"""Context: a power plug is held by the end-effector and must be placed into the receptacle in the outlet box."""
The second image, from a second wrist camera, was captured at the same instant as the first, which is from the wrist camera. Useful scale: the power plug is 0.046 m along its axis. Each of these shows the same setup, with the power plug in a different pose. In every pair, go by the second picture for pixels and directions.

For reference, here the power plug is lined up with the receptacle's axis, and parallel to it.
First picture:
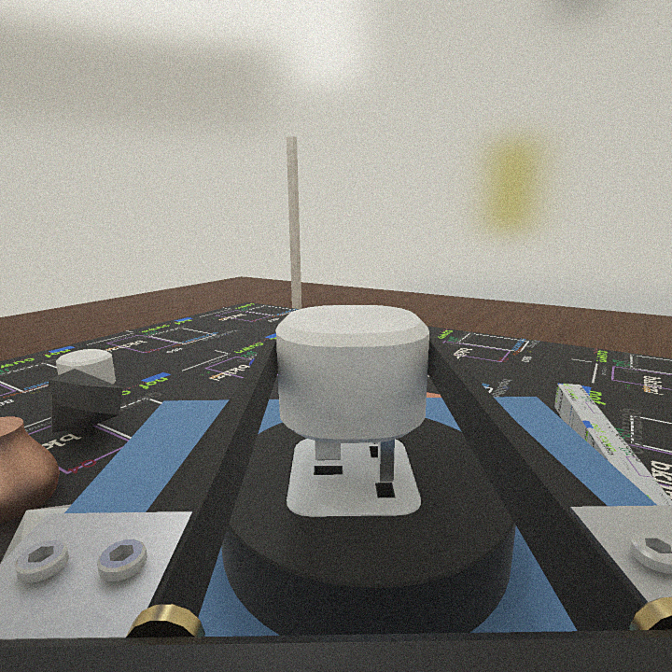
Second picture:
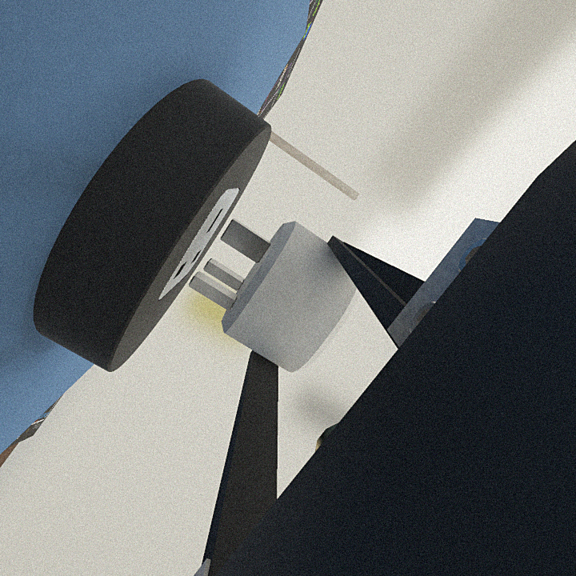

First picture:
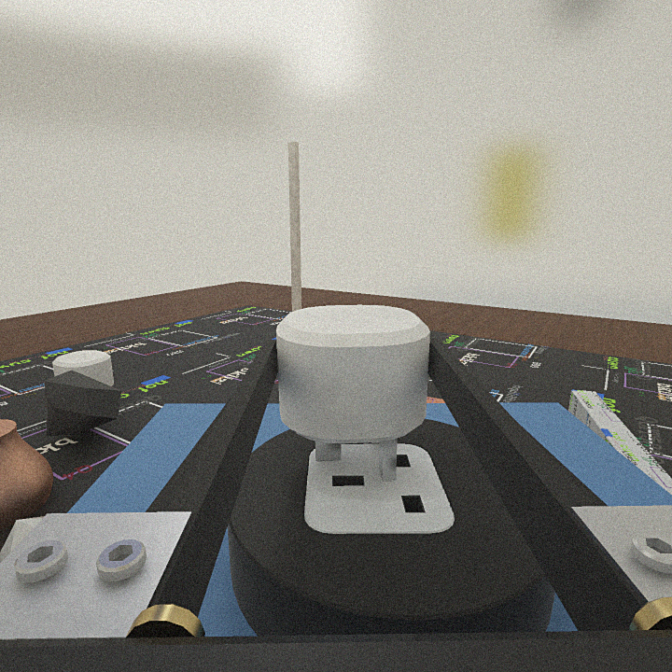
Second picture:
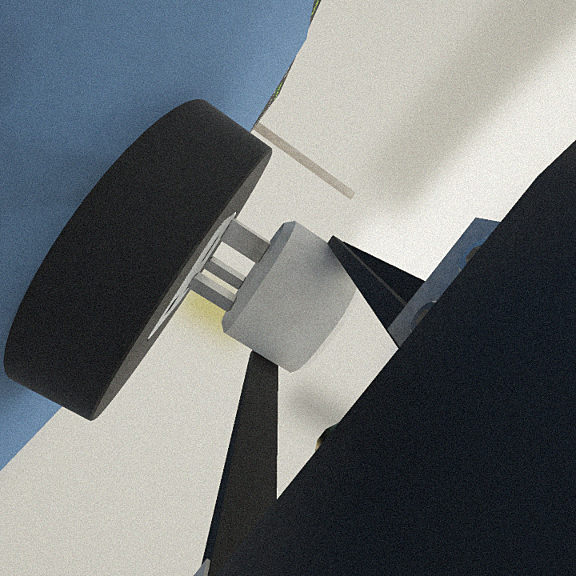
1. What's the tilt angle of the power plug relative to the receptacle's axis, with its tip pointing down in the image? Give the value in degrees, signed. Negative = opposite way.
0
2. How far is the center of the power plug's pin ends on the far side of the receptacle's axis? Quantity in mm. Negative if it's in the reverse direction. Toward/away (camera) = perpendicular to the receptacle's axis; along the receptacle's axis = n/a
+10
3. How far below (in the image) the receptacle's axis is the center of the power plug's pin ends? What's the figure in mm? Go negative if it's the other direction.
-9
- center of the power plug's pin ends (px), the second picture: (214, 246)

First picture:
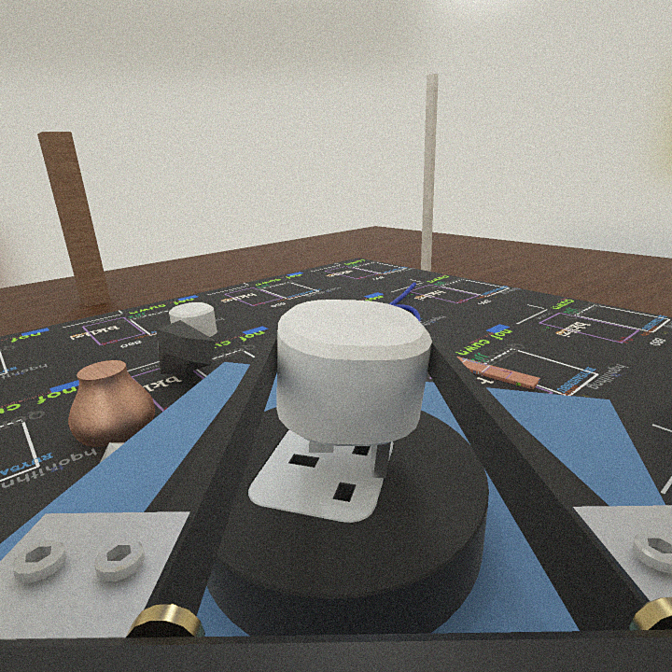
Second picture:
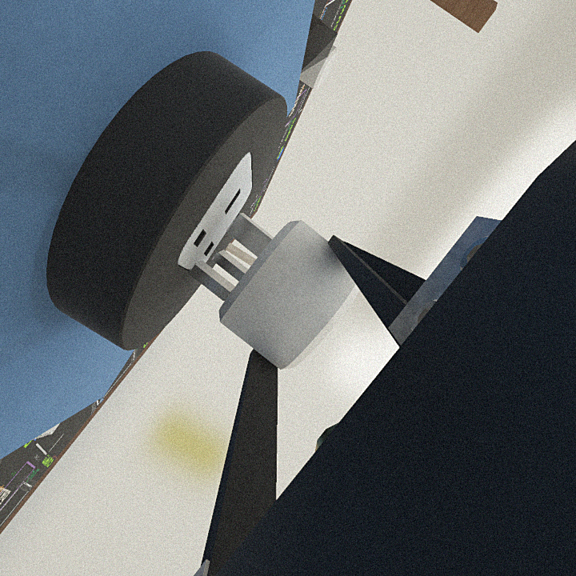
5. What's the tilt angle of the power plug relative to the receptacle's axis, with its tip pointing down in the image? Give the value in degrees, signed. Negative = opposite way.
-6
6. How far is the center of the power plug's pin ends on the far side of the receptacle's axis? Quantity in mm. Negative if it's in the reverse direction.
+5
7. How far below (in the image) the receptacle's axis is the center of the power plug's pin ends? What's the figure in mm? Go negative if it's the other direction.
+5
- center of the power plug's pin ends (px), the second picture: (221, 238)

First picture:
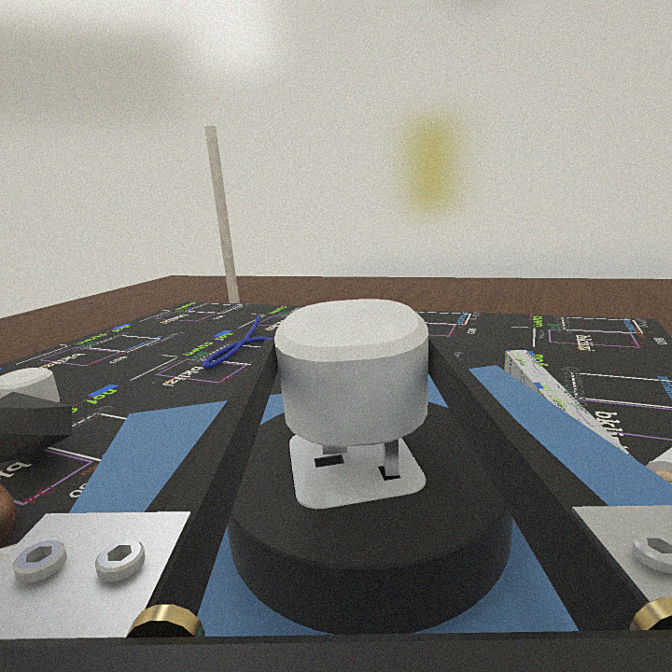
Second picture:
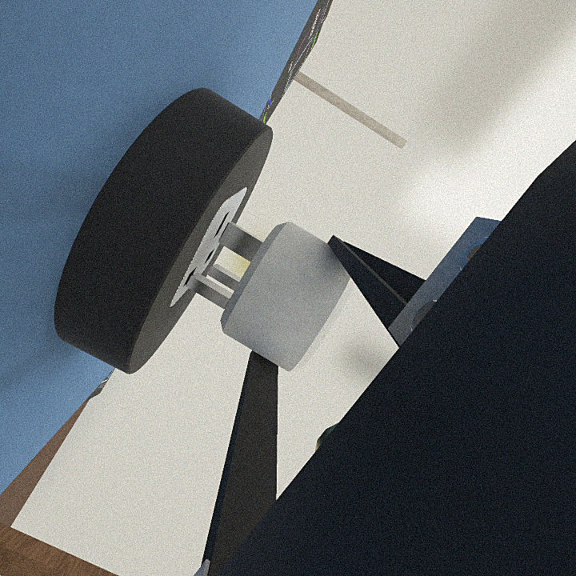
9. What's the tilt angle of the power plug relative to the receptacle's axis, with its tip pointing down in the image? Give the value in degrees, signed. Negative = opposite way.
-1
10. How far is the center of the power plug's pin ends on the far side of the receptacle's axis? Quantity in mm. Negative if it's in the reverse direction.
+2
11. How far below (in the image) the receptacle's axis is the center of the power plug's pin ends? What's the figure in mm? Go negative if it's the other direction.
+2
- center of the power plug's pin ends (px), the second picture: (214, 250)
